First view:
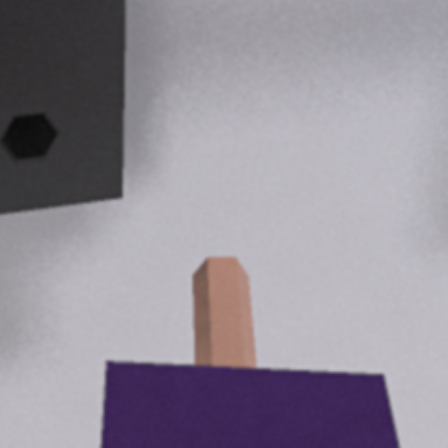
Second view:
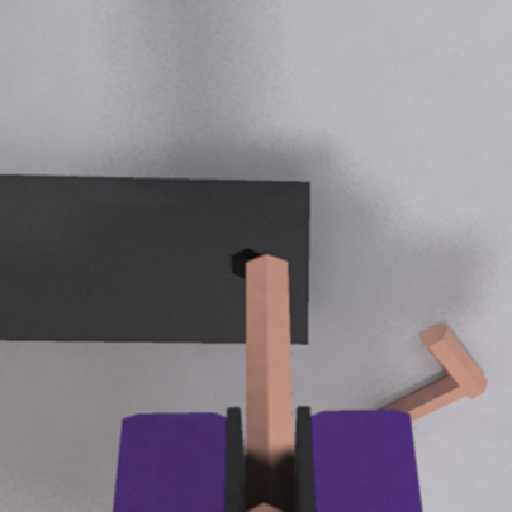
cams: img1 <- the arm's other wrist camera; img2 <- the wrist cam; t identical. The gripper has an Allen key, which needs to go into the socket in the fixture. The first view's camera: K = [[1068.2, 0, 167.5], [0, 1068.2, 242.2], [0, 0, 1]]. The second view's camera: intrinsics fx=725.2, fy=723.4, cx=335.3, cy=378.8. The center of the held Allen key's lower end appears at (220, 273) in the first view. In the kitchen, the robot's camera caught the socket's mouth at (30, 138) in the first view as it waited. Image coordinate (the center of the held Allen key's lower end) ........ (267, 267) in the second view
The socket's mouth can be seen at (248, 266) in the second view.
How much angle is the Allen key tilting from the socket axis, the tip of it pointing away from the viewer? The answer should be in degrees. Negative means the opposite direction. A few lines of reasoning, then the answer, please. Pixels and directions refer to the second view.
Tip at (267, 267)
30 mm back along its center line: (270, 484)
If it were straight, that would be at (253, 438)
The difference has a component of 53.8 px away from the viewer
At about 6.5 px/mm, that's 53.8 / 6.5 = 8.3 mm
Its tail end leans asin(8.3 / 30) = 16° that way, so its tip points toward the viewer
Answer: -16
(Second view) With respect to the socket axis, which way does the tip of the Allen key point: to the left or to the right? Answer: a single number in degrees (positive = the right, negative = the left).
-5
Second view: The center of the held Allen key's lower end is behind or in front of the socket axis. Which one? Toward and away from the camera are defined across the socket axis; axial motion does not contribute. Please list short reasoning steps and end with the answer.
The second view: tip at (267, 267), socket at (248, 266)
The first view: tip at (220, 273), socket at (30, 138)
Let g be the gap along the axis, d the offset away from the second view's camera, and s the offset to the right in the second view
s ≈ 2.7 mm
In the second view it looks -0.2 mm out along the axis: 0.55 g + 0.83 d - 0.02 s = -0.2
In the first view it looks 19.9 mm out along the axis: 0.53 g - 0.32 d + 0.78 s = 19.9
Solving: g = 23.9 mm, d = -16.0 mm
Answer: in front
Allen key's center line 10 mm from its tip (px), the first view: (224, 340)
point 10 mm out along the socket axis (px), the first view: (47, 184)
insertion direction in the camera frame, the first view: [-0.29, -0.58, 0.77]
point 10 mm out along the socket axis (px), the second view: (244, 302)
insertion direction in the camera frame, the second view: [-0.02, -0.67, 0.74]
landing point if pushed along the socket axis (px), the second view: (274, 181)
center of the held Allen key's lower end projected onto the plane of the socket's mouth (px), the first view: (157, 156)
